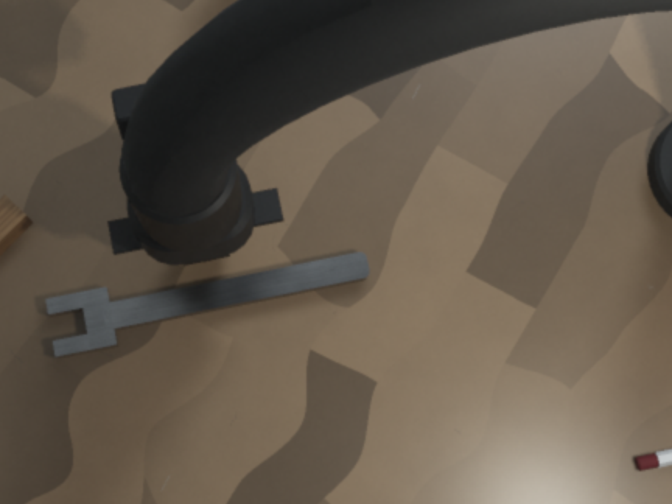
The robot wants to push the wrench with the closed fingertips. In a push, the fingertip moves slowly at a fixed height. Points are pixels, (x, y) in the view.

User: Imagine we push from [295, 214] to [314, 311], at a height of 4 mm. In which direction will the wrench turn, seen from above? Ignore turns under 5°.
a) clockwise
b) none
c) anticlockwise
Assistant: a

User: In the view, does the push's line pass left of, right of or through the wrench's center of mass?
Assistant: Right of it

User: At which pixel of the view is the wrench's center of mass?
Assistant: [196, 299]

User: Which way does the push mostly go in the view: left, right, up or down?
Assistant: down
